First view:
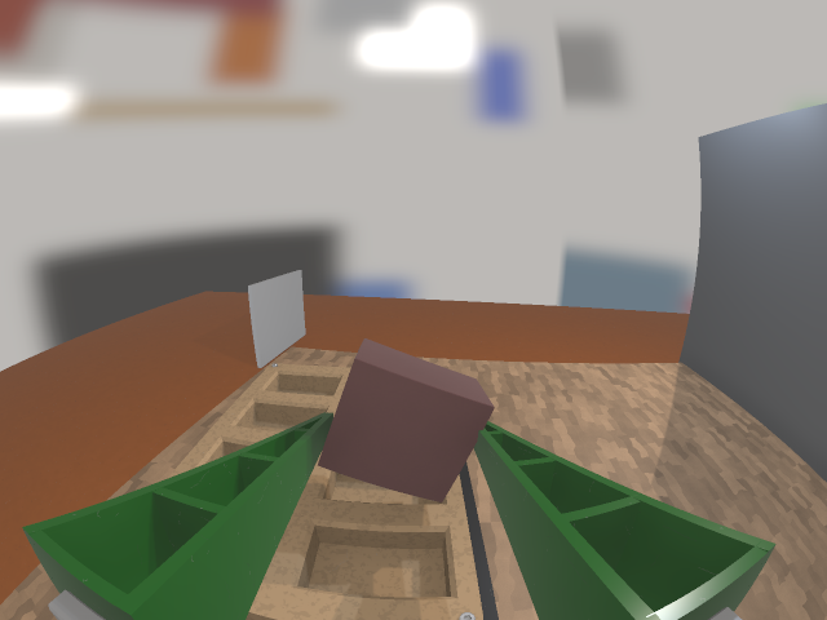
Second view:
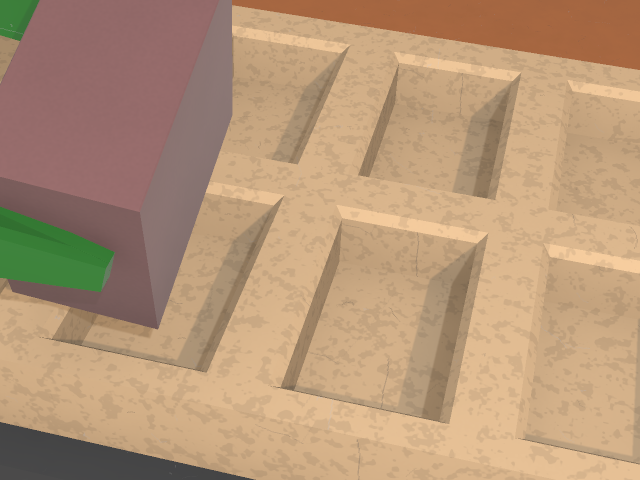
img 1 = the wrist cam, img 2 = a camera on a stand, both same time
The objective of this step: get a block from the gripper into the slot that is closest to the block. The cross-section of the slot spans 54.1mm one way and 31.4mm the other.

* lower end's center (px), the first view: (382, 466)
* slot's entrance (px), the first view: (383, 477)
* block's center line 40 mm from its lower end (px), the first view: (416, 389)
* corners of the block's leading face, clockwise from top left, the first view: (331, 429), (434, 463), (441, 503), (317, 465)
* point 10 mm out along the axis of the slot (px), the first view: (383, 462)
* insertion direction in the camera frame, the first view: [-0.02, 0.97, 0.25]
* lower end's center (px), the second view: (127, 199)
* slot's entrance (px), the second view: (170, 260)
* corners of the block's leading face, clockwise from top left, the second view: (100, 82), (232, 115), (158, 330), (12, 292)
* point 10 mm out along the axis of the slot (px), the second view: (168, 224)
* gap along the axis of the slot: 15.3 mm
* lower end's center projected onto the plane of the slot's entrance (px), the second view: (132, 254)
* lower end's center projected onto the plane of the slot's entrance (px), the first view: (383, 489)

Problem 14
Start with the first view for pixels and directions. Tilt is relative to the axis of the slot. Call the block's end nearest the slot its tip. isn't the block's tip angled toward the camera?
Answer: yes

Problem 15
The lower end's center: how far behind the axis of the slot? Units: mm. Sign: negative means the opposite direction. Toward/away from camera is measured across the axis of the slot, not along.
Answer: -8.4

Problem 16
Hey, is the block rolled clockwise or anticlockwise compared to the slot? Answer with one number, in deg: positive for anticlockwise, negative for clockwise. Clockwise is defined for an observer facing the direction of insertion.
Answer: 1

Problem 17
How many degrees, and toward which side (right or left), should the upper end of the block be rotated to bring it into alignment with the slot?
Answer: 21° to the left

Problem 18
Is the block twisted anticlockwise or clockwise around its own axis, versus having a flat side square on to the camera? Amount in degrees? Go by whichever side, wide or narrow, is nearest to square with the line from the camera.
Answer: anticlockwise, 11 degrees
